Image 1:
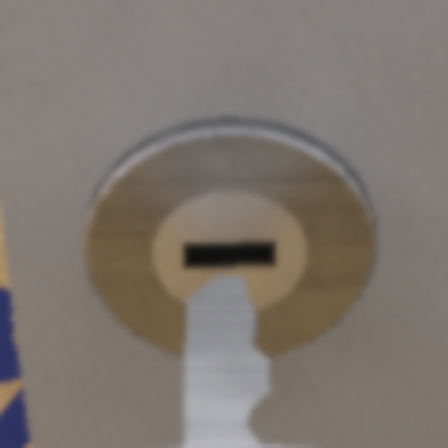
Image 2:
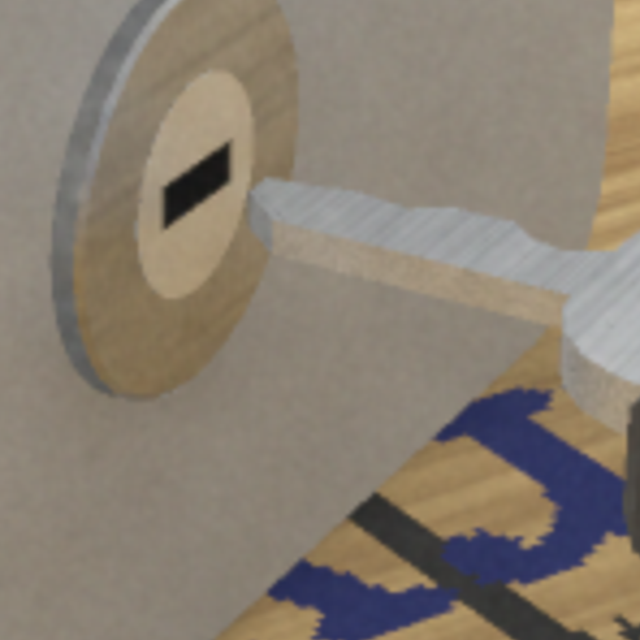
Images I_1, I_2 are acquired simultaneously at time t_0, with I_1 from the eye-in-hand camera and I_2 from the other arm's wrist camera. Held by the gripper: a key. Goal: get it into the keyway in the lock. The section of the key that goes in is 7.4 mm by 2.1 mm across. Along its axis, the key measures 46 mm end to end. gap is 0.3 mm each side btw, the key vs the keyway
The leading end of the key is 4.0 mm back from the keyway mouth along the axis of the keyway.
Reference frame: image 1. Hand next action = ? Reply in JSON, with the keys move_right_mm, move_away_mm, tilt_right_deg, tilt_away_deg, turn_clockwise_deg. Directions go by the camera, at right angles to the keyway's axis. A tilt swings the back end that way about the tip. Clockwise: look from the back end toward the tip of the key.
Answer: {"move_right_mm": -0.1, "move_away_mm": -0.1, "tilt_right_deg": 0, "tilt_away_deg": 0, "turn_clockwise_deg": 0}
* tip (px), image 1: (230, 285)
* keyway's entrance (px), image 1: (229, 254)
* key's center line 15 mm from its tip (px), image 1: (231, 404)
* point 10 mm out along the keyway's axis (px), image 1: (229, 330)
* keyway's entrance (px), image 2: (196, 184)
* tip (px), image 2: (257, 201)
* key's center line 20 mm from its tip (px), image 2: (575, 281)
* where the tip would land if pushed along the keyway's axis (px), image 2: (196, 186)
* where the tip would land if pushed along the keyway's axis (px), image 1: (230, 255)
